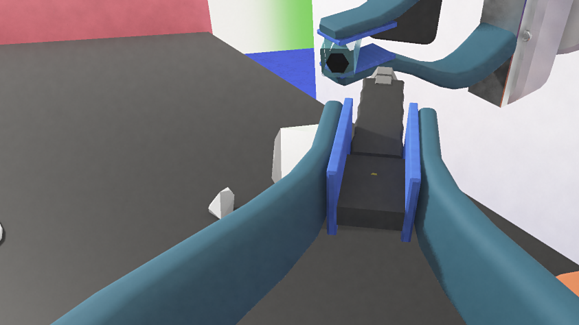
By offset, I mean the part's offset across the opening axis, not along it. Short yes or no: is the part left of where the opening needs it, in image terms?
No
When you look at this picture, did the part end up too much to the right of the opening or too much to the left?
right
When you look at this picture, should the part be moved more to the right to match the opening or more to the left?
left
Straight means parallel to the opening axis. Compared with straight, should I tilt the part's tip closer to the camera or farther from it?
Closer to the camera.
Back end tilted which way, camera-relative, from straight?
Toward the camera.
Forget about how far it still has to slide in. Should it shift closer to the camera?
No
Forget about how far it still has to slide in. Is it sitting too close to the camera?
Yes
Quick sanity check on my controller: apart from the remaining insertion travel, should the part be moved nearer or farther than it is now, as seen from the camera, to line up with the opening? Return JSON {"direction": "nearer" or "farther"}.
{"direction": "farther"}
